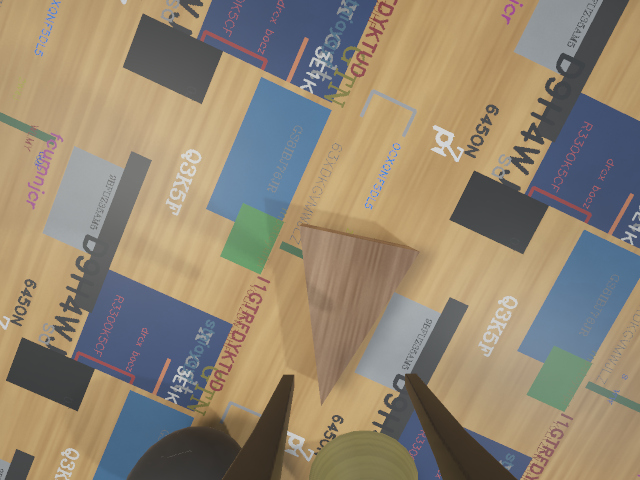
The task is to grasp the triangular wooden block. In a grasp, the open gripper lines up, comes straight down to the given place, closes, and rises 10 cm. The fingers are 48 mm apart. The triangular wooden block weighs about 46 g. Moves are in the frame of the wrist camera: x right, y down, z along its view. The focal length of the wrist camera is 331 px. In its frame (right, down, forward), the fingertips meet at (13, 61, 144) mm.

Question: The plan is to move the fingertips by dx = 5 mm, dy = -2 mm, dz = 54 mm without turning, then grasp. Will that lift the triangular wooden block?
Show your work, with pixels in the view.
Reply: Open fingertips: (310, 339) and (390, 338)
Their height above the table: 8 mm
Way in: clear.
The fingers overlap it by 16 mm from their tips.
Width at the pads: 24 mm
Once gripped, the pads press on it about 20° from head-on.
Weight: about 46 g
Center of mass: (344, 290), 30 mm horizontally from the middle of where it's gripped
The pads can hold that.
Answer: Yes.
